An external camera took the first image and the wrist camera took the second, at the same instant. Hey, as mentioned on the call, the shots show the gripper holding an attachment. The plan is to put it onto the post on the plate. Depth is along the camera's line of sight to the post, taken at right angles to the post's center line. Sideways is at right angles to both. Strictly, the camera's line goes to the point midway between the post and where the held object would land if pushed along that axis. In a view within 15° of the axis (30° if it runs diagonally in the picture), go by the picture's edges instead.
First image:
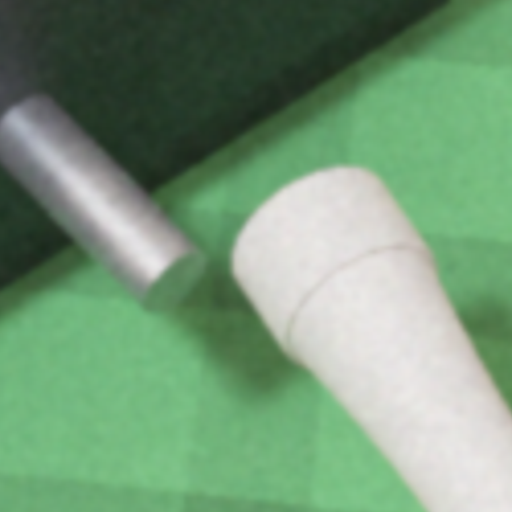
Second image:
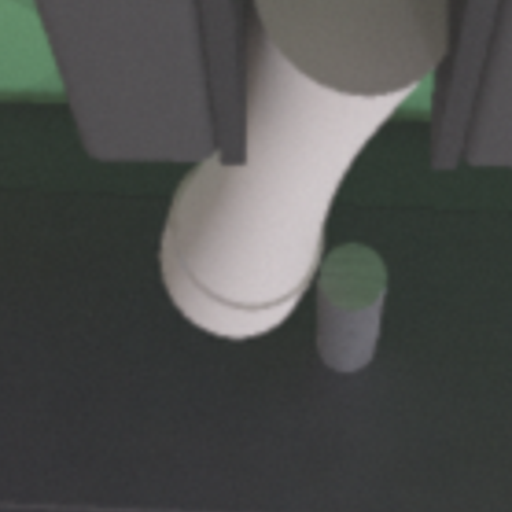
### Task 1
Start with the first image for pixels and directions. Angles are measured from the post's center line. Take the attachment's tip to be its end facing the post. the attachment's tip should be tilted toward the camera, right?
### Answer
yes

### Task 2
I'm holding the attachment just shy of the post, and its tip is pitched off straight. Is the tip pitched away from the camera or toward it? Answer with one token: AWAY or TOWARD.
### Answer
AWAY

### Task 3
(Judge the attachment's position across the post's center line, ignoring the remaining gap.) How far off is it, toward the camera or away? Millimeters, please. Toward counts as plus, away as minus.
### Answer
-7 mm

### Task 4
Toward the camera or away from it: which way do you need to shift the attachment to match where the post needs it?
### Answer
Toward

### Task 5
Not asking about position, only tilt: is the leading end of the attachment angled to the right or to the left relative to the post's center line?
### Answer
right

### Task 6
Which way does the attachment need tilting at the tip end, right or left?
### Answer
Left

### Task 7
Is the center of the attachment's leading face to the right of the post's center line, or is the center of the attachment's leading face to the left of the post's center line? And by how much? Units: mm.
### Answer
right, 15 mm

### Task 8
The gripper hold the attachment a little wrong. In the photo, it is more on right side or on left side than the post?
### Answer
Right side

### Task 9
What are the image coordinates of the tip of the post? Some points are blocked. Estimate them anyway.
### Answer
(174, 282)

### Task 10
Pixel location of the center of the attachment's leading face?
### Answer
(308, 228)

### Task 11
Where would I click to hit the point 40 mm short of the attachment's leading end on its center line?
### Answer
(487, 489)

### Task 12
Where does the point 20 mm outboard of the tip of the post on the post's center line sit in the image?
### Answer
(291, 401)

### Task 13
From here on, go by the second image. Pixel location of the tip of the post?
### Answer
(352, 277)

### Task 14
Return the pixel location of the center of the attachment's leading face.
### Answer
(232, 262)

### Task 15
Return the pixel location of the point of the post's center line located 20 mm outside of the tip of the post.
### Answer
(359, 214)

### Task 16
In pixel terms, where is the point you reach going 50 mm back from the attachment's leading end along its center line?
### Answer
(308, 94)

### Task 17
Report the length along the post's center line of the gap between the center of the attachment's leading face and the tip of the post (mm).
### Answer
4 mm

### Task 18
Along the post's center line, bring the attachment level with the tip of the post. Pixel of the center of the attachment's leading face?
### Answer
(234, 273)

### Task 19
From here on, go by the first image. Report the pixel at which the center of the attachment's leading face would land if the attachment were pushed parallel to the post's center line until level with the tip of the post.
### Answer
(287, 208)

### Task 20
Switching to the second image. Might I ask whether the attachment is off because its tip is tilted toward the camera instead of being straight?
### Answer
No

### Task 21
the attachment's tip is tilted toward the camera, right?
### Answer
no

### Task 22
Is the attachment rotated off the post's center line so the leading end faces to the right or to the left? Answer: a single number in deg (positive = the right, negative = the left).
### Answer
-11
